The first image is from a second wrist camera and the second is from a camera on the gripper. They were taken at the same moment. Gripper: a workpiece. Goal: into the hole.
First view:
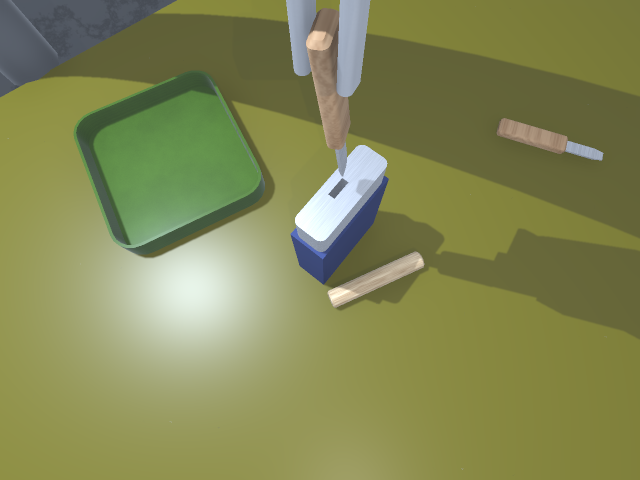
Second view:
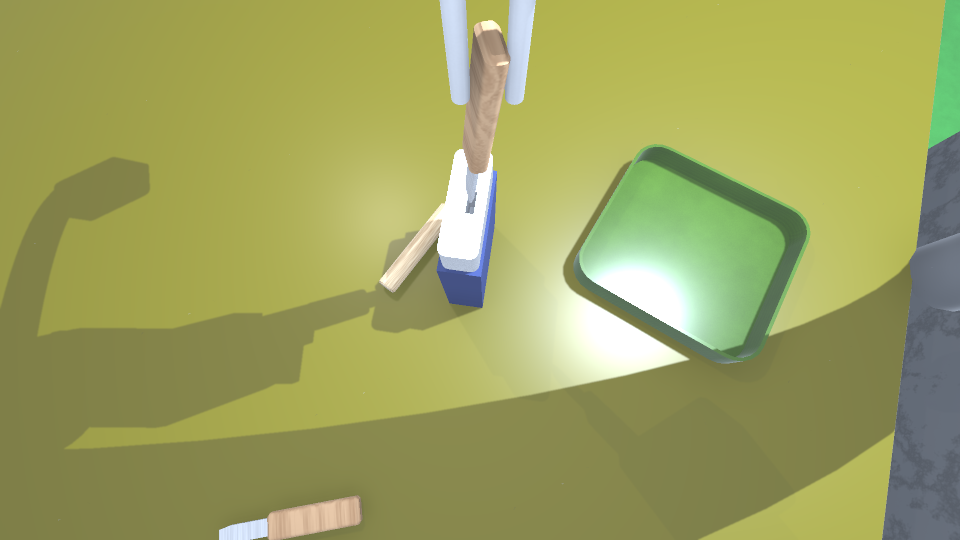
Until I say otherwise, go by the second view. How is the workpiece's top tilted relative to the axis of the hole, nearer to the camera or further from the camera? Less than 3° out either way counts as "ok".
ok
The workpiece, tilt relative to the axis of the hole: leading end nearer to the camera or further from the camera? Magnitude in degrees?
1° nearer
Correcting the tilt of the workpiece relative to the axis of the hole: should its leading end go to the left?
no
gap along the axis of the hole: 16 mm
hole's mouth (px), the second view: (471, 202)
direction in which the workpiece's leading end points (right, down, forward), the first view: [0.13, 0.32, 0.94]
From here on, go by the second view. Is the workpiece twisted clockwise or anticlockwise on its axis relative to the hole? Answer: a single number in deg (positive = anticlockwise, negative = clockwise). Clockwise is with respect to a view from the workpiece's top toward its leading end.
23
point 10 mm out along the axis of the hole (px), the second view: (470, 194)
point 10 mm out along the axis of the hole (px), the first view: (338, 180)
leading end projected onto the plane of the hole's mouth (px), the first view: (342, 182)
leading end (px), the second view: (468, 196)
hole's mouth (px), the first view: (338, 188)
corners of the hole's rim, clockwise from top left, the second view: (468, 191), (477, 192), (473, 214), (465, 213)
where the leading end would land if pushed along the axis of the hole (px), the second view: (470, 209)
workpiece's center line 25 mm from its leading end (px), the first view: (340, 145)
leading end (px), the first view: (344, 170)
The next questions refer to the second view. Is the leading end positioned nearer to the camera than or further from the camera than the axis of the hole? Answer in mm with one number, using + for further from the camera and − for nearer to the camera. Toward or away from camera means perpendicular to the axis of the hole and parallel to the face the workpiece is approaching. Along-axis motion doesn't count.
-4
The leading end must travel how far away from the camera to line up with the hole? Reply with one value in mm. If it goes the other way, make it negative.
4
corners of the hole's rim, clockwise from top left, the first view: (342, 177), (348, 182), (334, 198), (328, 194)
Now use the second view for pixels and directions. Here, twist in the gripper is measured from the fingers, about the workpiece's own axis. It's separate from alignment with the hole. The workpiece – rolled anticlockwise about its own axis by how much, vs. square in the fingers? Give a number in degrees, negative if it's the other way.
15
